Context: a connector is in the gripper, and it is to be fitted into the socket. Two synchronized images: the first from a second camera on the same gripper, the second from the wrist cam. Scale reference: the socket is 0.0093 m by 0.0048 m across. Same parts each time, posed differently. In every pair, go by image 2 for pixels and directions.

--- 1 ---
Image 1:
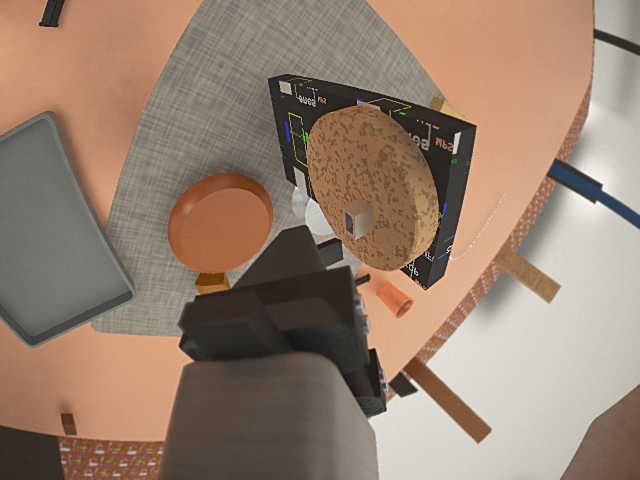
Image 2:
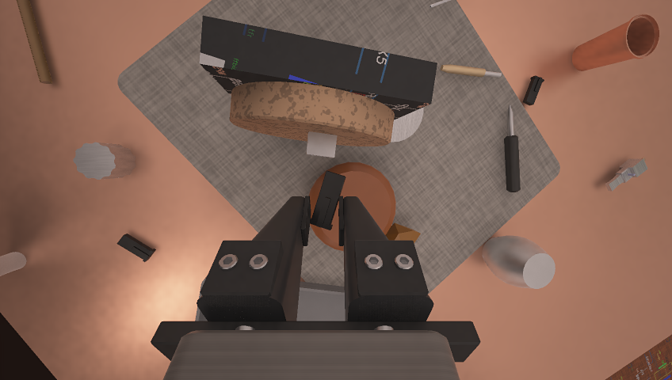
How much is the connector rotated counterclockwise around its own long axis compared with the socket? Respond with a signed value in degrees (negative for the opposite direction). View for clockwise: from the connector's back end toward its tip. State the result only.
+16
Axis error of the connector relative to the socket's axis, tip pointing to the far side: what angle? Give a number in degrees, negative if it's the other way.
+3
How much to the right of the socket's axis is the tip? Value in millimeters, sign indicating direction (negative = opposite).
+8.3
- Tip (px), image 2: [336, 173]
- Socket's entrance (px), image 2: [319, 156]

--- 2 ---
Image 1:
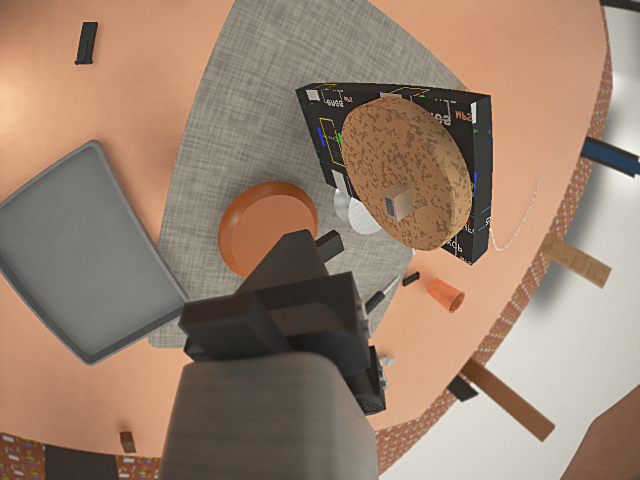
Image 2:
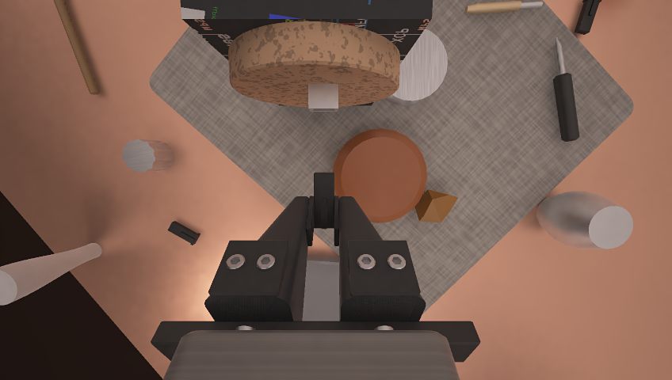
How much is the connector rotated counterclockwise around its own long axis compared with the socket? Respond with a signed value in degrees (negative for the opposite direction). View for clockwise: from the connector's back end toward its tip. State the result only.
0
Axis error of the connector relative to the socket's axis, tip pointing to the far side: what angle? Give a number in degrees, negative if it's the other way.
0
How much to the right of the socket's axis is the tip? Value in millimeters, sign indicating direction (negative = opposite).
0.0
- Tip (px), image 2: [324, 172]
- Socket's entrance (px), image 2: [323, 109]

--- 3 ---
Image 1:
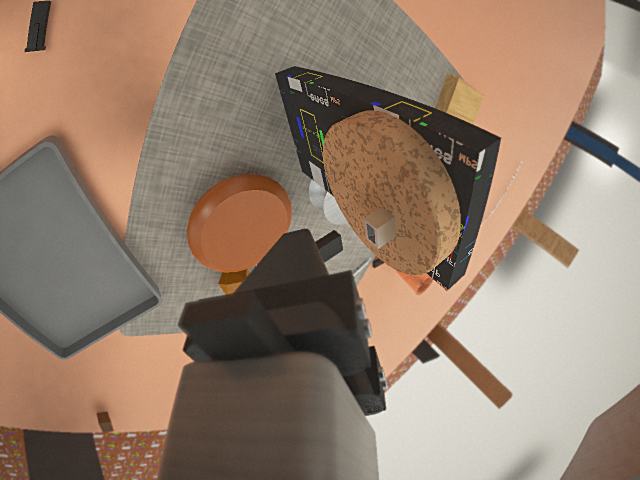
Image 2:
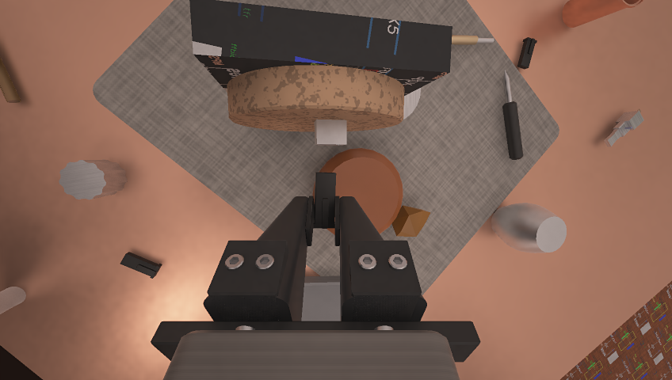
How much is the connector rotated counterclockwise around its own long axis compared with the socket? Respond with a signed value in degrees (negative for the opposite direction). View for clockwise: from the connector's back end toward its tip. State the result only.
+2
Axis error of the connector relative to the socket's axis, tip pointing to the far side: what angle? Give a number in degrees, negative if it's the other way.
+2
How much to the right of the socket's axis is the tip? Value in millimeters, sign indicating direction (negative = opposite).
-2.1
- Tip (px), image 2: [325, 172]
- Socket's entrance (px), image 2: [330, 144]

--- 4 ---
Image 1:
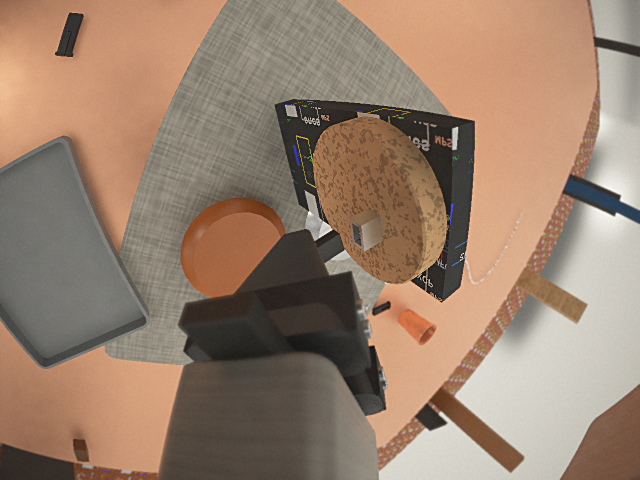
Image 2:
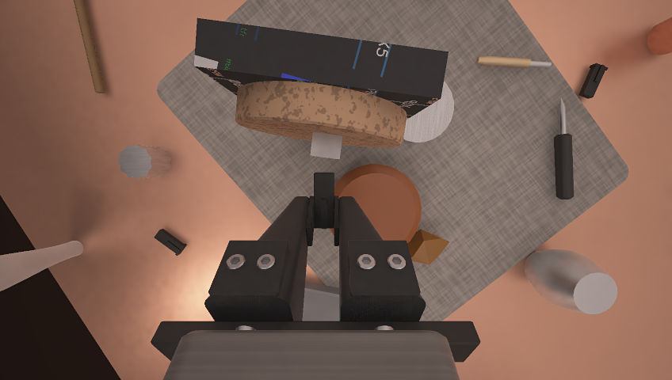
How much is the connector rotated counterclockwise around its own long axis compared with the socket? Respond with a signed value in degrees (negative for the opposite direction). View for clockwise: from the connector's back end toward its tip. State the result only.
0
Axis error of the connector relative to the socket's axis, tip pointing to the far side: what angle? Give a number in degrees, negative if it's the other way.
-1
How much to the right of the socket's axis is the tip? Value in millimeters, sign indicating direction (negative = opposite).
+0.3
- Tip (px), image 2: [324, 172]
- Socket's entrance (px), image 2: [325, 157]
